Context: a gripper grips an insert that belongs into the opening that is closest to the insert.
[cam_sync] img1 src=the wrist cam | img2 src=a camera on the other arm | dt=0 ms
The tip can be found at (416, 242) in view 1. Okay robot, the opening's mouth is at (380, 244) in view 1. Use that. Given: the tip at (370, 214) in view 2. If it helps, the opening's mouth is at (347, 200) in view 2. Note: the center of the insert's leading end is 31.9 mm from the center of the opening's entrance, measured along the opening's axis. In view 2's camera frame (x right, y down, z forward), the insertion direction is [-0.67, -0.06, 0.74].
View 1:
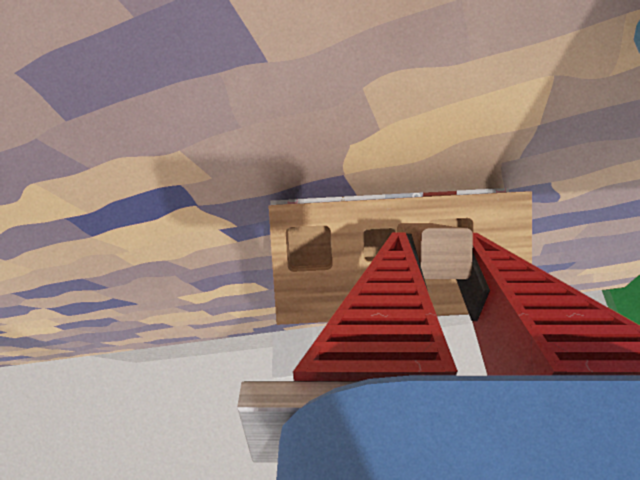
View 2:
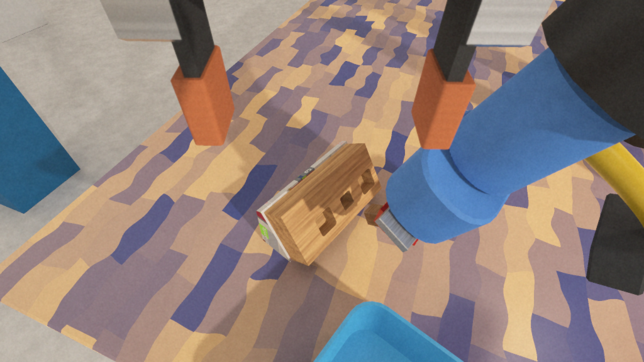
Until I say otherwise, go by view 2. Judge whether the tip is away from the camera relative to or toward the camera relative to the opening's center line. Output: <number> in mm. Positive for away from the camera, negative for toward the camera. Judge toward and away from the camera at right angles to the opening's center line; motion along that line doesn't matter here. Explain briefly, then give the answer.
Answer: Tip at (370, 214), opening at (347, 200)
Gap along the axis ≈ 31.9 mm
Pushed straight in, it lands at (343, 209)
Its miss has a component of 2.2 px toward the camera
Scale that way ≈ 0.74 px/mm
Offset = 2.2 / 0.74 = 3.0 mm
Answer: -3.0
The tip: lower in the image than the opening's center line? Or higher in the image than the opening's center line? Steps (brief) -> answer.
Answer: Tip at (370, 214), opening at (347, 200)
Gap along the axis ≈ 31.9 mm
Pushed straight in, it lands at (343, 209)
Its miss has a component of 9.2 px down in the image
Scale that way ≈ 1.08 px/mm
Offset = 9.2 / 1.08 = 8.5 mm
Answer: lower
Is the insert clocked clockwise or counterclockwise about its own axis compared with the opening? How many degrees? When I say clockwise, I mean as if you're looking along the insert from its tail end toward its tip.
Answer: clockwise, 3 deg
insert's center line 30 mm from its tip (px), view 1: (443, 252)
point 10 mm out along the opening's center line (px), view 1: (383, 247)
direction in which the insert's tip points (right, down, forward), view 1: [-0.01, -0.09, 1.00]
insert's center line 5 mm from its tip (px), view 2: (375, 215)
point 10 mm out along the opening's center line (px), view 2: (355, 201)
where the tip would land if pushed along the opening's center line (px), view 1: (398, 234)
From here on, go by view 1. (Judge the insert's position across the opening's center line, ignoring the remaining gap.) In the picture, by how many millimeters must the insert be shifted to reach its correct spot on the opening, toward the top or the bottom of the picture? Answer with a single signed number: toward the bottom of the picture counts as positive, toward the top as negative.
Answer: +4.6 mm
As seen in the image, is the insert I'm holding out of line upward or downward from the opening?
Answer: upward
